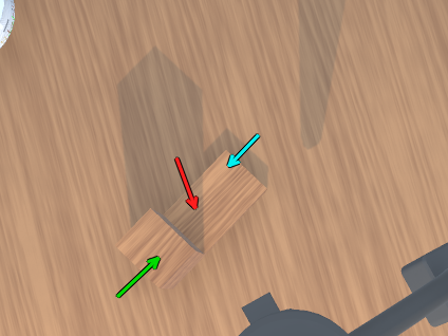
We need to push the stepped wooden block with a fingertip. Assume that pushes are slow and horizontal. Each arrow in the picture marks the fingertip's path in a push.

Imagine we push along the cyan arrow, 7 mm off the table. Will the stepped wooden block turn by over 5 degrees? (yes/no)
no
